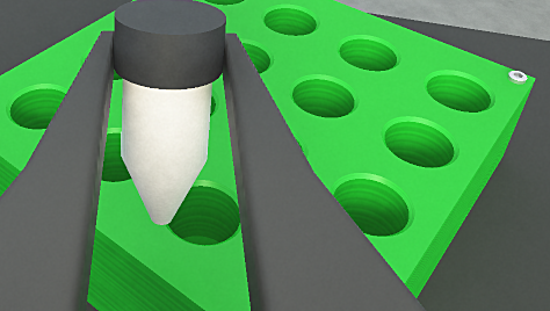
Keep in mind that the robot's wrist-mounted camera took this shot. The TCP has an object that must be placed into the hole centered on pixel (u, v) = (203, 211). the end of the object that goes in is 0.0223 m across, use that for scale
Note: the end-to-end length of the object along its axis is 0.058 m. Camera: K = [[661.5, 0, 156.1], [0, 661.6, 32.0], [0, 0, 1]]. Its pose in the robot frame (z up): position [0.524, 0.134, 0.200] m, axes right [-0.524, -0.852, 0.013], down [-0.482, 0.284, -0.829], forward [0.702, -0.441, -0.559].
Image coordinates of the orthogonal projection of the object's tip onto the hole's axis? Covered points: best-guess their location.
(205, 173)
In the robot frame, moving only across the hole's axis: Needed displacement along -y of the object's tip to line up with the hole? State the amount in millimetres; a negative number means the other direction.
+19.8
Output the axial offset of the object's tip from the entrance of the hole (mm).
16.1
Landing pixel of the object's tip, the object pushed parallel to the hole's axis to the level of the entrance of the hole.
(160, 256)
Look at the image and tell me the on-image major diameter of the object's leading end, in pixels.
21
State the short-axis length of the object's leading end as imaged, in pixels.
13
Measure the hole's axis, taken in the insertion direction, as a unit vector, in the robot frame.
[0.00, 0.00, -1.00]
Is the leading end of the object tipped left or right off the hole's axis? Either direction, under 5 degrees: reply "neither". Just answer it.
neither
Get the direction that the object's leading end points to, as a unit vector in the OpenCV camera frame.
[-0.03, 0.94, 0.35]
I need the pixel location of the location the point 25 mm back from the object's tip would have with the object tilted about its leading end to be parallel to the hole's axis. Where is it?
(163, 150)
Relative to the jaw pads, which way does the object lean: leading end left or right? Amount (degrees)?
1 degree left
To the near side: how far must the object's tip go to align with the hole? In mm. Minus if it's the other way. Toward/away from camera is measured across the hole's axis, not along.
-17.5
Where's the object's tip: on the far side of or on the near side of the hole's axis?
near side
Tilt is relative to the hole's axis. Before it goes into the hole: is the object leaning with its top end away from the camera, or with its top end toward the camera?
away
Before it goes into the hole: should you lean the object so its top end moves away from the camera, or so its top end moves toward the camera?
toward
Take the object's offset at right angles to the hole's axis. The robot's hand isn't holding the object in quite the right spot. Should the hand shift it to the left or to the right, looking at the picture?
It should shift it to the right.
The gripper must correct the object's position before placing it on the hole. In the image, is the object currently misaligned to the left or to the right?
To the left
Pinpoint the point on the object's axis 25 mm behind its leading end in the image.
(164, 136)
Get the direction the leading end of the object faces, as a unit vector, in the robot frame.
[-0.19, 0.14, -0.97]
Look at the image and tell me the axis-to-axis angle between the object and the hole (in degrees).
13
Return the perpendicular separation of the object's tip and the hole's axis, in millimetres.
21.1
